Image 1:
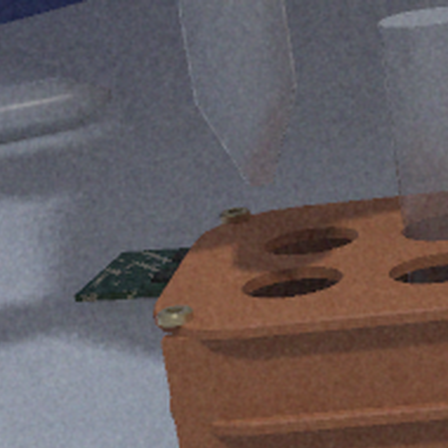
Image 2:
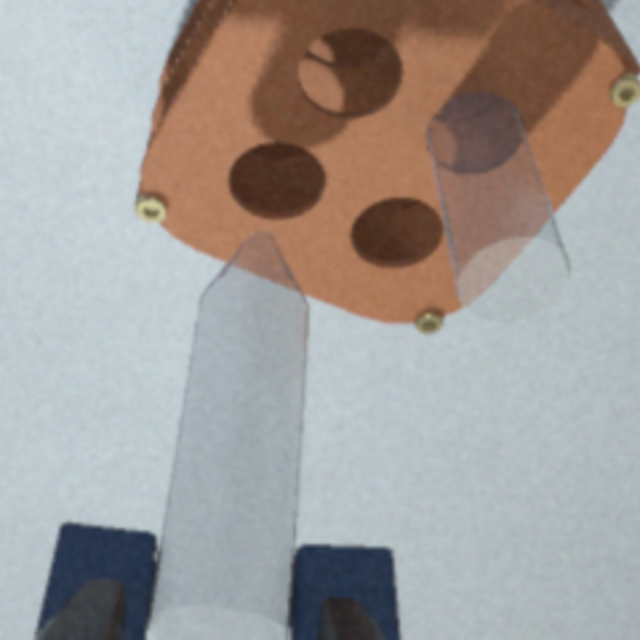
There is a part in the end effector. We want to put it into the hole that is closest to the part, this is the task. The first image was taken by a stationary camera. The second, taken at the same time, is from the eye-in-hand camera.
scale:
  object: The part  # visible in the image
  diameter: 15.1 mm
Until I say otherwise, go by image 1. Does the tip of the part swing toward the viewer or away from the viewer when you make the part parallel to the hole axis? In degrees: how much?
5° toward
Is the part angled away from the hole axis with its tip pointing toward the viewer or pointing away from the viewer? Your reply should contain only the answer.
away
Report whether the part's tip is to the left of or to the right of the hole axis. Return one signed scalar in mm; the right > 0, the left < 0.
-2.5
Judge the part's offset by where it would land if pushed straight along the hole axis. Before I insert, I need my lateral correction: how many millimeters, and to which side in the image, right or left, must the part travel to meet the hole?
2.5 mm, right
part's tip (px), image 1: [260, 182]
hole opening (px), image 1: [292, 282]
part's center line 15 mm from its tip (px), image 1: [244, 83]
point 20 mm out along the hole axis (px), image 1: [273, 152]
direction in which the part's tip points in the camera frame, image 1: [0.15, 0.86, 0.48]
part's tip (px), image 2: [261, 239]
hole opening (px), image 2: [277, 182]
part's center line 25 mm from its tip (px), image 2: [246, 377]
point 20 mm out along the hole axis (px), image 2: [275, 267]
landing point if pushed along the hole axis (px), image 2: [263, 174]
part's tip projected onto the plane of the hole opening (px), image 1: [275, 283]
